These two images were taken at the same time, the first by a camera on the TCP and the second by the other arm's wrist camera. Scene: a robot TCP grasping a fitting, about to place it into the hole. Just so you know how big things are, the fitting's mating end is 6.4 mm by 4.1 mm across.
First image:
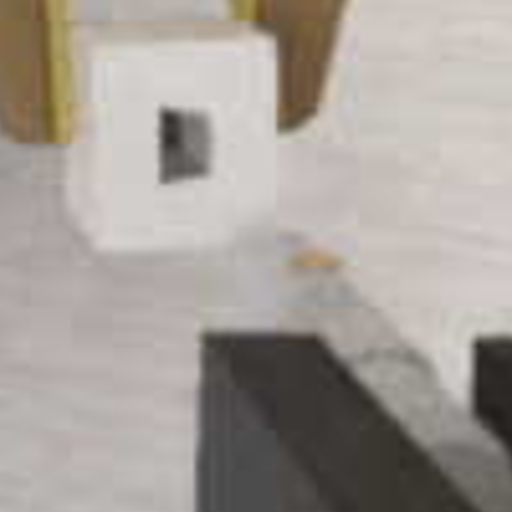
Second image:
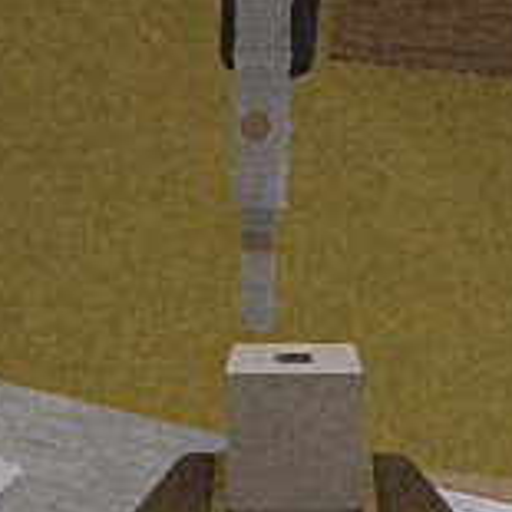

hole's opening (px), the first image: [185, 145]
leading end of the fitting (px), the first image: [251, 262]
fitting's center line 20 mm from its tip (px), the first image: [294, 317]
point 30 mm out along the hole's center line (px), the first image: [253, 204]
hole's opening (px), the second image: [293, 357]
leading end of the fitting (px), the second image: [256, 325]
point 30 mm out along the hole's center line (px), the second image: [293, 123]
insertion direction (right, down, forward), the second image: [0.00, 0.98, 0.22]
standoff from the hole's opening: 0.24 cm
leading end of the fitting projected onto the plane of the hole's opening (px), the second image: [256, 342]
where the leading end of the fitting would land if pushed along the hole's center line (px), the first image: [245, 257]

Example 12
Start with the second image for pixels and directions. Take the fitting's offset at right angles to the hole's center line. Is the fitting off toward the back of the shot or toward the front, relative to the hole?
Toward the back

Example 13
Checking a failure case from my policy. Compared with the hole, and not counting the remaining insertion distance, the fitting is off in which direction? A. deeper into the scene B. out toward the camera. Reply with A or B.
A

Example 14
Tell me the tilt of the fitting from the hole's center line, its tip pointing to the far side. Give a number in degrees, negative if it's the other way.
-1

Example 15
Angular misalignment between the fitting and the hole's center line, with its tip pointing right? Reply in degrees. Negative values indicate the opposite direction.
-2

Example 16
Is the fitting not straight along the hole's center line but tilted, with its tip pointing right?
no
